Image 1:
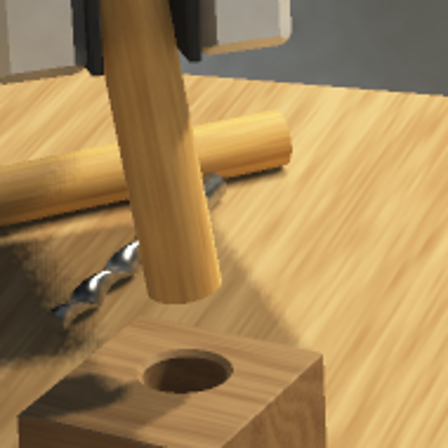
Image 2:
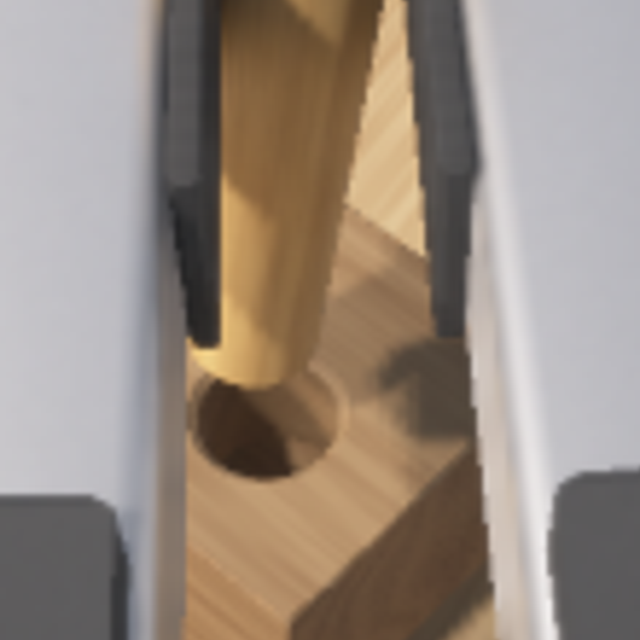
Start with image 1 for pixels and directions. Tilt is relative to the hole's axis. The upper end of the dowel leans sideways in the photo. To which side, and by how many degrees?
Left, 7°
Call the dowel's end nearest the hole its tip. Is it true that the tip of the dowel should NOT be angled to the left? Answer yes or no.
no
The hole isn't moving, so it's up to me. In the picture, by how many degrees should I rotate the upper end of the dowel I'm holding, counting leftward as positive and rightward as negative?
-7°
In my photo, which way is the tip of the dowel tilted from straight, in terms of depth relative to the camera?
Away from the camera
